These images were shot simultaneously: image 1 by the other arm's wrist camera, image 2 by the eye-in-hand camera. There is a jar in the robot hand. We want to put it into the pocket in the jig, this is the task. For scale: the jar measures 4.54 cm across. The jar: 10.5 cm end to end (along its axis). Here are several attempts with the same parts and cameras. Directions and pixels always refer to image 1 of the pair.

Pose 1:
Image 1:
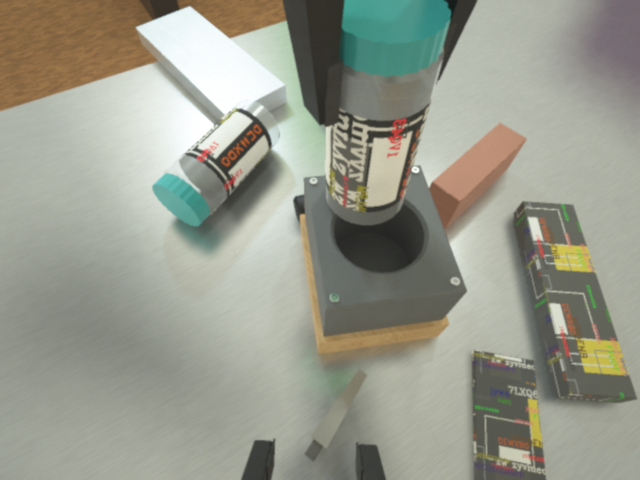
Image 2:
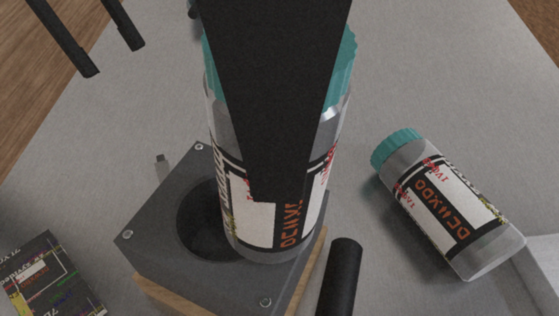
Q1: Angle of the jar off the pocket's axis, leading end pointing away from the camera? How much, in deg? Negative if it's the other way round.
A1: -1
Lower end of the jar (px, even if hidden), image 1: (364, 195)
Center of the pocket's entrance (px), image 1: (379, 230)
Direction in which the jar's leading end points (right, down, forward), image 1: [0.01, 0.54, 0.84]

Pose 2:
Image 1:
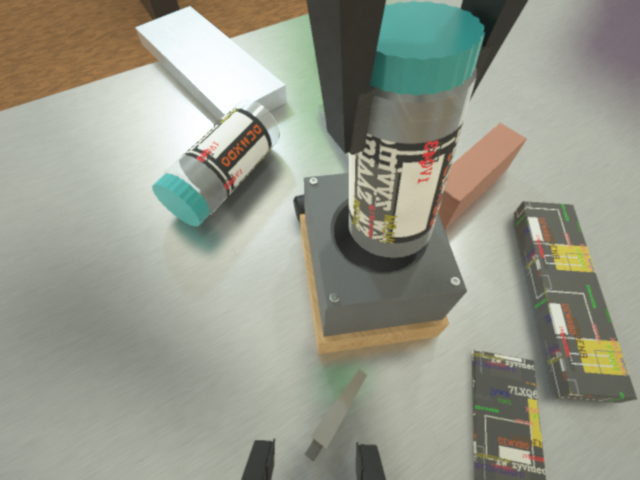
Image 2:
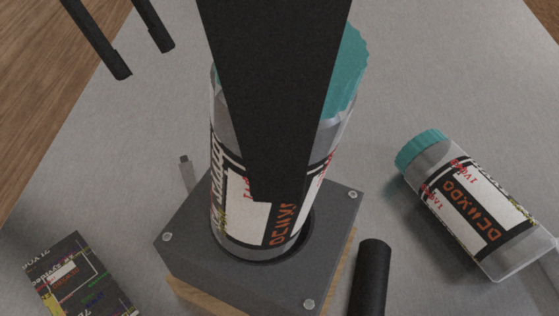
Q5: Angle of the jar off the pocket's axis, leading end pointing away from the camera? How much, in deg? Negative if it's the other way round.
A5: -5
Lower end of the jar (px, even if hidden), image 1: (389, 226)
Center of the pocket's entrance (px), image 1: (379, 230)
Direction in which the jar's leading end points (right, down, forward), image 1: [0.06, 0.61, 0.79]

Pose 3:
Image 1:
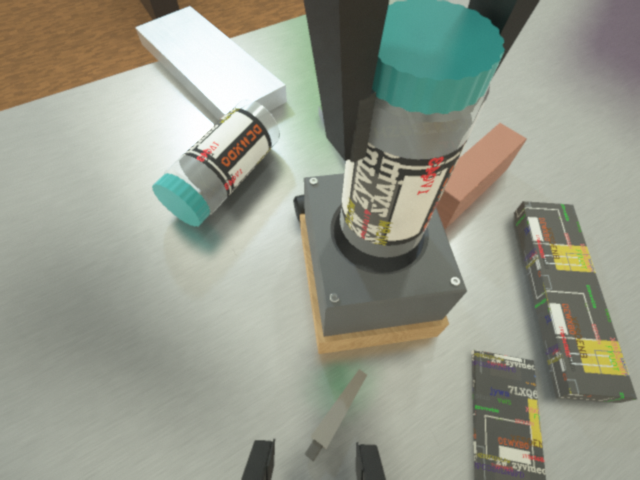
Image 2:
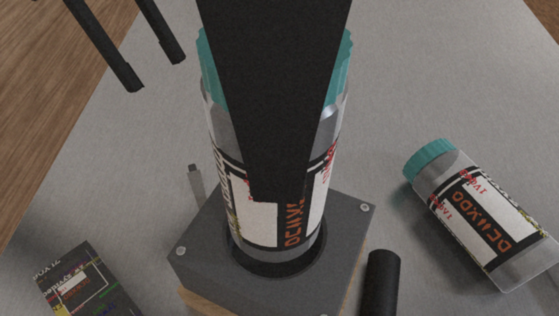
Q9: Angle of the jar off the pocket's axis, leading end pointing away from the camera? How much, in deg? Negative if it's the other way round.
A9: 0
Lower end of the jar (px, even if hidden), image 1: (381, 222)
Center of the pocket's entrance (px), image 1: (379, 230)
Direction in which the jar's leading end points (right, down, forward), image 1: [-0.01, 0.51, 0.86]

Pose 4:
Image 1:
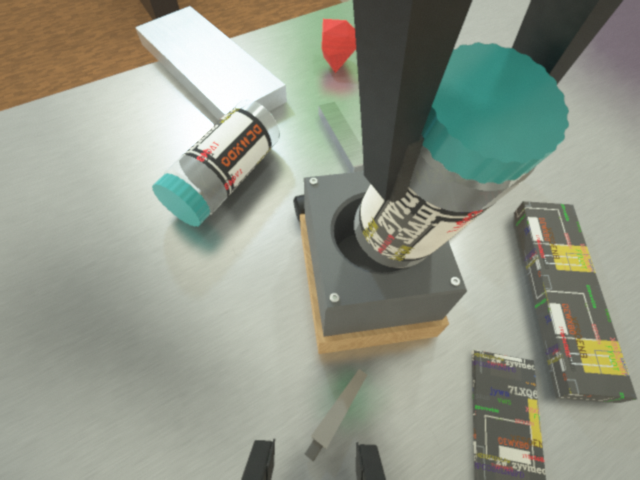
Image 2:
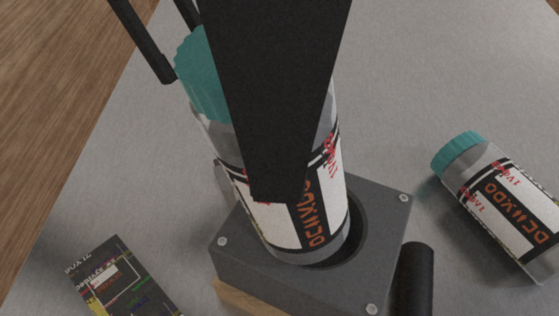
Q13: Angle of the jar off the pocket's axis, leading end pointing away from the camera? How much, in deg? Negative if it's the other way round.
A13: 9
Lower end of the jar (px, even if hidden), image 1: (394, 229)
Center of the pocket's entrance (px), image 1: (379, 230)
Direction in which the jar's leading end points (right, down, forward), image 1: [-0.11, 0.34, 0.94]
